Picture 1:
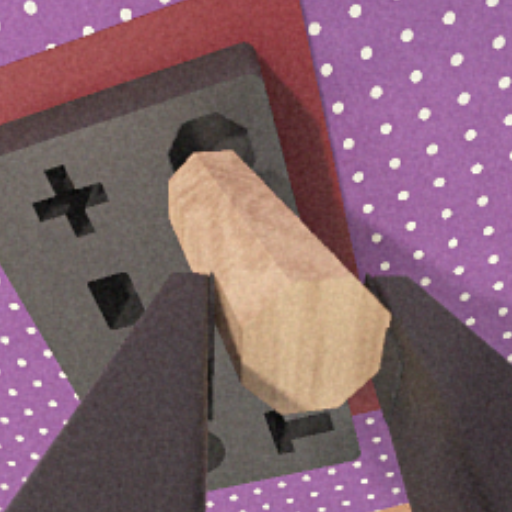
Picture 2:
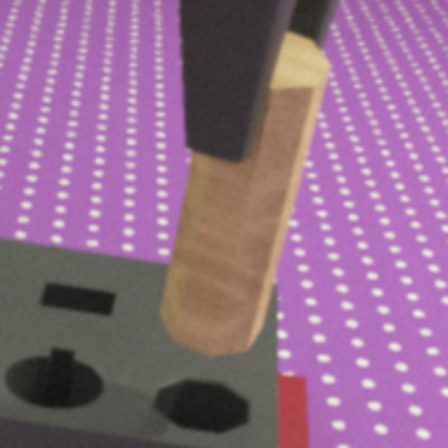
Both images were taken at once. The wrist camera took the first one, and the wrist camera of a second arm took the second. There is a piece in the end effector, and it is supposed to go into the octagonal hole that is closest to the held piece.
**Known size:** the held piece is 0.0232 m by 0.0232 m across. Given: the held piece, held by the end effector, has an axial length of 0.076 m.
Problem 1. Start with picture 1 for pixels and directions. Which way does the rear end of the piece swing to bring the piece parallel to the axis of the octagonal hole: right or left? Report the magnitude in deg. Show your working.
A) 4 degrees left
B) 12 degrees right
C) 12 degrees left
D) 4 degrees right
Tip at (213, 197)
50 mm back along its center line: (268, 278)
If it were straight, that would be at (212, 305)
The difference has a component of 55.3 px right
At about 5.3 px/mm, that's 55.3 / 5.3 = 10.4 mm
Its rear end leans asin(10.4 / 50) = 12° that way, so its tip points left
=> C
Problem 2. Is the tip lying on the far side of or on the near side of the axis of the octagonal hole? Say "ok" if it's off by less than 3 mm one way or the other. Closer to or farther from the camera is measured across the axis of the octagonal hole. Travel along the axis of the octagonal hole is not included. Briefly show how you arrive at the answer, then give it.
Picture 1: tip at (213, 197), octagonal hole at (212, 158)
Picture 2: tip at (210, 320), octagonal hole at (202, 404)
Let g be the gap along the axis, d the offset away from picture 1's camera, and s the offset to the right in picture 1
s ≈ 0.4 mm
In picture 1 it looks 9.6 mm out along the axis: 0.35 g + 0.94 d = 9.6
In picture 2 it looks 20.1 mm out along the axis: 0.85 g + 0.15 d - 0.51 s = 20.1
Solving: g = 23.6 mm, d = 1.4 mm
=> ok
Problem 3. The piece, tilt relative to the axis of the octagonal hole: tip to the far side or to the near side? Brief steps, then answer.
Tip at (213, 197)
50 mm back along its center line: (268, 278)
If it were straight, that would be at (212, 305)
The difference has a component of 23.5 px to the near side
At about 4.5 px/mm, that's 23.5 / 4.5 = 5.2 mm
Its rear end leans asin(5.2 / 50) = 6° that way, so its tip points to the far side
=> far side
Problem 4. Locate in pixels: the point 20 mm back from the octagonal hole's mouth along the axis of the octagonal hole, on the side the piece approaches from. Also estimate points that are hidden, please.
(211, 186)
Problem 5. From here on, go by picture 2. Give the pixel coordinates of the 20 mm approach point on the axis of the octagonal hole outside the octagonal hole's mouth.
(214, 335)
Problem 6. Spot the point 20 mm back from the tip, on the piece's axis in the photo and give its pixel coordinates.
(225, 258)
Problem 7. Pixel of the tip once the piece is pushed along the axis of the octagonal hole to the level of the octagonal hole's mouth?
(196, 403)
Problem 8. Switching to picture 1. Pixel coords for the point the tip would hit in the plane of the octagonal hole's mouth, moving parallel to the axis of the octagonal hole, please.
(213, 163)
